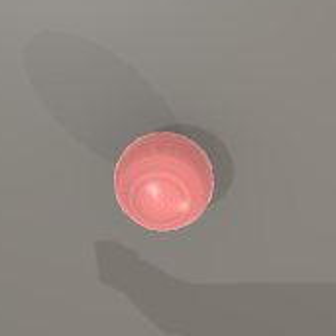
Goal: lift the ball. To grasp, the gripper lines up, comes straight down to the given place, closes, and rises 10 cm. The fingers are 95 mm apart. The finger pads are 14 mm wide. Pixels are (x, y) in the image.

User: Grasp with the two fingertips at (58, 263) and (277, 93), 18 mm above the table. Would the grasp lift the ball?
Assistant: Yes
